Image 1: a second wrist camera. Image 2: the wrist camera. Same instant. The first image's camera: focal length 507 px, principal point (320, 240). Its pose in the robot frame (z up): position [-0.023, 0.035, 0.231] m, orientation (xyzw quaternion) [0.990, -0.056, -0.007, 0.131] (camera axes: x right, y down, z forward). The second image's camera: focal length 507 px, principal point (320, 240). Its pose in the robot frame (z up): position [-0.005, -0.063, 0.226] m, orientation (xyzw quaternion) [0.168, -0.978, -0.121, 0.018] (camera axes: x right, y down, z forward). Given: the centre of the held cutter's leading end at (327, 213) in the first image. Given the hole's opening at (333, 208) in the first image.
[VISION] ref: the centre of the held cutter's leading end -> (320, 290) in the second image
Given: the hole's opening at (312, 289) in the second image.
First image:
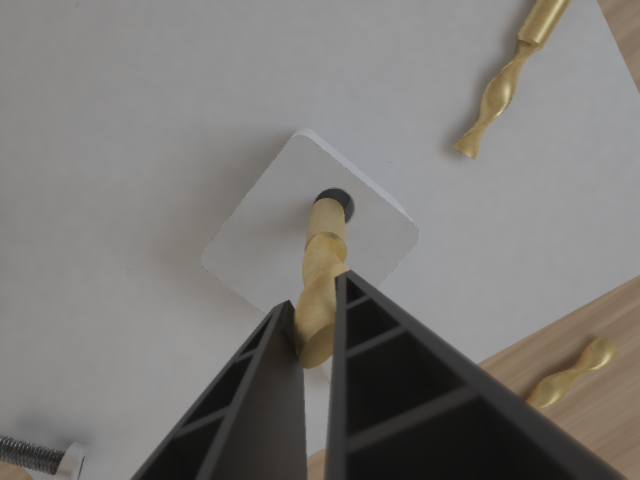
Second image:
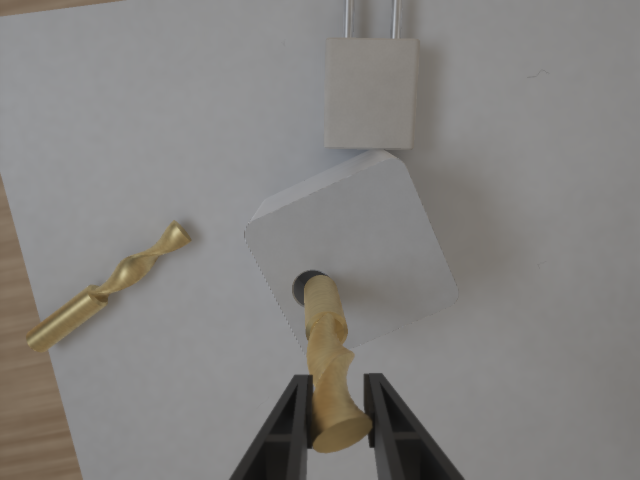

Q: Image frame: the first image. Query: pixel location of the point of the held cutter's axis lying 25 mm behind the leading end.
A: (326, 235)
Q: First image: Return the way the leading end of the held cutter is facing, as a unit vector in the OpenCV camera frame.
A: [0.02, -0.32, 0.95]
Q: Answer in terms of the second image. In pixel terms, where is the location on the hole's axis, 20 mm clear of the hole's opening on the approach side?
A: (311, 310)
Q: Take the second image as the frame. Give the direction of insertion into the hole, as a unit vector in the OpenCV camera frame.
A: [0.01, -0.24, 0.97]
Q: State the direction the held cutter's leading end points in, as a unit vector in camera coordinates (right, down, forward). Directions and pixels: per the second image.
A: [-0.04, -0.20, 0.98]
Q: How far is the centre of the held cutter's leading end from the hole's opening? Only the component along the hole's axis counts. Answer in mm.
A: 1.8 mm
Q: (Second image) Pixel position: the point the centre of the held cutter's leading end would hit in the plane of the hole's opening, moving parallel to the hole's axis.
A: (320, 288)
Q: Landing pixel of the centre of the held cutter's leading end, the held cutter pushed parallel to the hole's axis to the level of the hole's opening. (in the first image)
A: (327, 212)
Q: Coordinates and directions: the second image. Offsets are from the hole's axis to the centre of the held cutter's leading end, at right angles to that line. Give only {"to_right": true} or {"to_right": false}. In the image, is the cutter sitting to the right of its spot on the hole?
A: {"to_right": true}
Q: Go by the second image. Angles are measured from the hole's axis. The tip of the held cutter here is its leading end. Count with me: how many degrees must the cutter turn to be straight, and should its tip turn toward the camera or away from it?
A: 3 degrees, toward the camera.
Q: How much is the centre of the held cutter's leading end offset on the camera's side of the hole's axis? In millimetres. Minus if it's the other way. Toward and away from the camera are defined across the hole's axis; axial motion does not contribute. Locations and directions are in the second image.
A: 0.5
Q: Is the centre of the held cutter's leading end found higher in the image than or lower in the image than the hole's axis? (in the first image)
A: Lower
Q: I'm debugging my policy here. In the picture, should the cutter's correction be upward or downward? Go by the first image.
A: Upward
